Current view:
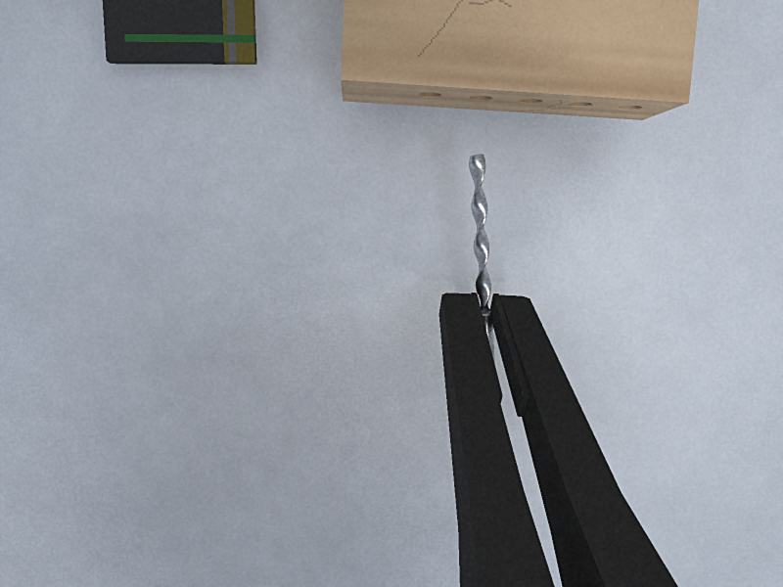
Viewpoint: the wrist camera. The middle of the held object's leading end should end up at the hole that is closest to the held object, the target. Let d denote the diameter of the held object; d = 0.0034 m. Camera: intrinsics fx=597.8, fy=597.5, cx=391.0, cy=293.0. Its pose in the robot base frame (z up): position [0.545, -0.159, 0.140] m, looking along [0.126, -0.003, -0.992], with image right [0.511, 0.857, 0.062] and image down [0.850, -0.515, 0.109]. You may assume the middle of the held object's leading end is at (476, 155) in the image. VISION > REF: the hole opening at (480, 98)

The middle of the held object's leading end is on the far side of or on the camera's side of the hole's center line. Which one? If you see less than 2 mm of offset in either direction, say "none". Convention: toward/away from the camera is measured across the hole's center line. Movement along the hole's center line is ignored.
none
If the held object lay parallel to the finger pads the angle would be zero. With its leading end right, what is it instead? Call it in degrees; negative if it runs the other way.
-9.0
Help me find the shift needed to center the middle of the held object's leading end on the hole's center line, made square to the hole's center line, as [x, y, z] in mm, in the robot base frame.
[0.2, 0.3, -1.1]
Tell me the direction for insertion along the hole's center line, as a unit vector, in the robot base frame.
[-0.83, 0.55, 0.00]
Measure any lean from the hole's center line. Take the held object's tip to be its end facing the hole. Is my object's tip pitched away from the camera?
No.
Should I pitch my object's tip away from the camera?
Yes.
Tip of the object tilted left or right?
Left
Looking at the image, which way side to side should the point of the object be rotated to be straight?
Right
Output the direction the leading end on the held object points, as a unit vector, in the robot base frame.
[-0.89, 0.40, 0.21]
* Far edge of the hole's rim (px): (480, 100)
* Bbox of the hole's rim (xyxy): [470, 95, 491, 100]
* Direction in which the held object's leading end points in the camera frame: [-0.10, -0.94, -0.32]
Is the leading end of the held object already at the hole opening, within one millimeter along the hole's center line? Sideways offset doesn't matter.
No
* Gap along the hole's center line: 11.3 mm
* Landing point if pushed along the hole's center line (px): (480, 97)
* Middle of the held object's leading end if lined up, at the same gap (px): (477, 155)
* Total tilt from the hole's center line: 15.1°
